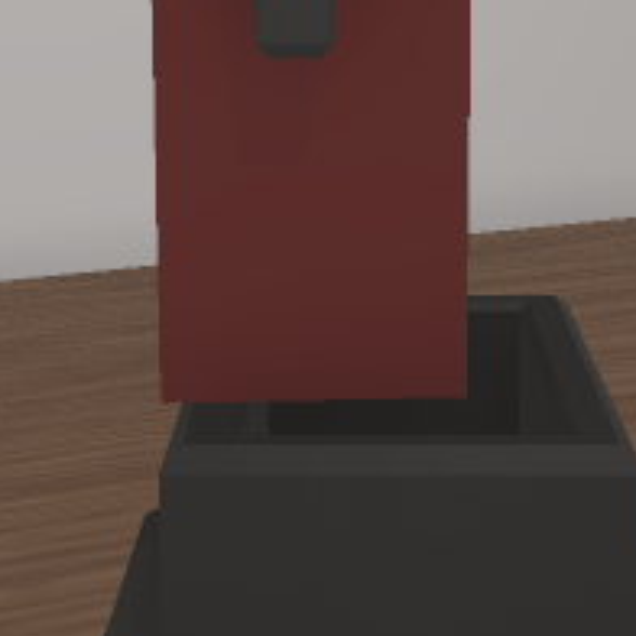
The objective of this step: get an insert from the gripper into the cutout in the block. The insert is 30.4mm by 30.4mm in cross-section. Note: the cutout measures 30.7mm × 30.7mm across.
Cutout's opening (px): [397, 359]
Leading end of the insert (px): [313, 336]
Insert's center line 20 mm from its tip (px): [312, 163]
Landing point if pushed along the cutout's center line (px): [313, 337]
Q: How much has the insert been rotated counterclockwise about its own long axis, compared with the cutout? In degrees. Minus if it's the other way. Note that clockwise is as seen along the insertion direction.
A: 3
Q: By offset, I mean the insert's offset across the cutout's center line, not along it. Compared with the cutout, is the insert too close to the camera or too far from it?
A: Too far
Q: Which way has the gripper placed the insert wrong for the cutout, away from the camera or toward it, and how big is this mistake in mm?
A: Away from the camera, 6 mm.
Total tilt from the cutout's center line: 0 degrees
